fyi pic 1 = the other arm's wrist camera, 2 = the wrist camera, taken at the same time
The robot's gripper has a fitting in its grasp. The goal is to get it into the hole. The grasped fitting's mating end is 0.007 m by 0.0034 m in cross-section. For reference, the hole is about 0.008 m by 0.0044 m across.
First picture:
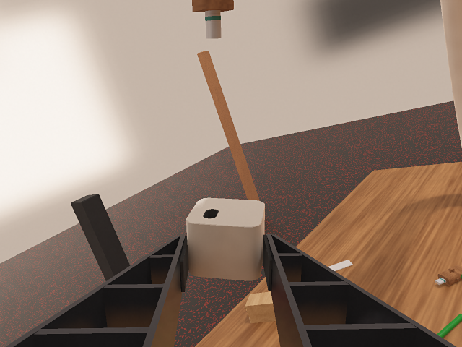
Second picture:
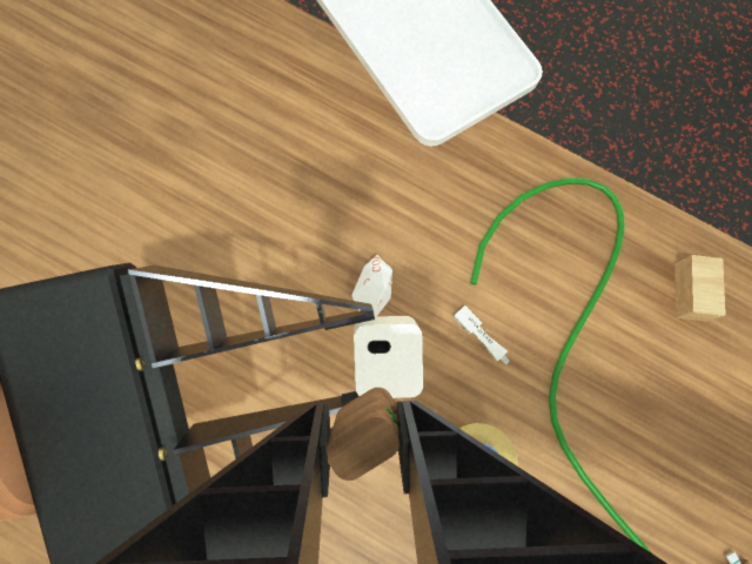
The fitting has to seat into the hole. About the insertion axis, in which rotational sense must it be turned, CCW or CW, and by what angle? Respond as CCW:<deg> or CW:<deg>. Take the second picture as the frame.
CW:31.5

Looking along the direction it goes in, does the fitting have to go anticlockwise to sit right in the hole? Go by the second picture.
No

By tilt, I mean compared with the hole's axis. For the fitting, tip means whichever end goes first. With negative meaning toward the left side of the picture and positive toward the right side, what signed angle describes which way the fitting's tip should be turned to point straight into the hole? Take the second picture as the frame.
-3.1°

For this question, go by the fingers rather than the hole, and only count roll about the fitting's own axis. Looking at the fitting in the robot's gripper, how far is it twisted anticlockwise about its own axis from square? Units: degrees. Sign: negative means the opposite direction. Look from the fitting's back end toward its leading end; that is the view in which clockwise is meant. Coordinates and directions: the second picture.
+31.5

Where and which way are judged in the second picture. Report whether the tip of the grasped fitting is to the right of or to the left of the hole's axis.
Left

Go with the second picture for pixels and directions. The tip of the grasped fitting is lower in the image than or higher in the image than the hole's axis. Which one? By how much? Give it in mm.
3.6 mm lower

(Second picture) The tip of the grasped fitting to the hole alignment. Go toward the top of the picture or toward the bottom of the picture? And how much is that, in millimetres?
3.6 mm up
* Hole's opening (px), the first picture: [210, 213]
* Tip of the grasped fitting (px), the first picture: [213, 38]
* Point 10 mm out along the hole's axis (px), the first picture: [210, 187]
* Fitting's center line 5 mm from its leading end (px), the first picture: [212, 20]
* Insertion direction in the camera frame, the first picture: [0.01, 0.95, 0.30]
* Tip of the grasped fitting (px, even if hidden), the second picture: [368, 405]
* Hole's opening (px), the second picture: [379, 346]
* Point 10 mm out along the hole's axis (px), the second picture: [380, 352]
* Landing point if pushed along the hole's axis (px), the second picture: [365, 356]
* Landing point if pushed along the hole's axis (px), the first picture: [217, 219]

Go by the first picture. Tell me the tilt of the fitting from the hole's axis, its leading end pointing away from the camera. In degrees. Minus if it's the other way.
+3.0

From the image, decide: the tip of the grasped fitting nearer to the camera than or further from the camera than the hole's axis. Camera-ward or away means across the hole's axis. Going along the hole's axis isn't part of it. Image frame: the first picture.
Nearer

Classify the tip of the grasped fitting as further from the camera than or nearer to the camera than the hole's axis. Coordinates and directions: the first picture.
Nearer
